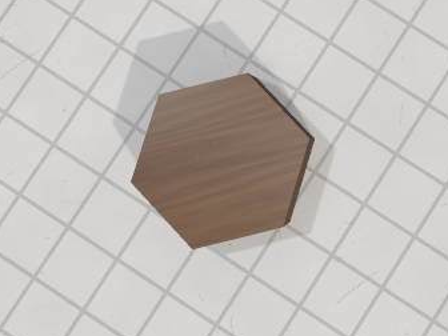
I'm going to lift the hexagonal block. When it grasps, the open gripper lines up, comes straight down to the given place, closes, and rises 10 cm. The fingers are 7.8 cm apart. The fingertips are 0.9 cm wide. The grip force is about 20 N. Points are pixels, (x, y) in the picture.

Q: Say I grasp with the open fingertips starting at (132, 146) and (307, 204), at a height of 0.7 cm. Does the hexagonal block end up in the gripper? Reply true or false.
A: true
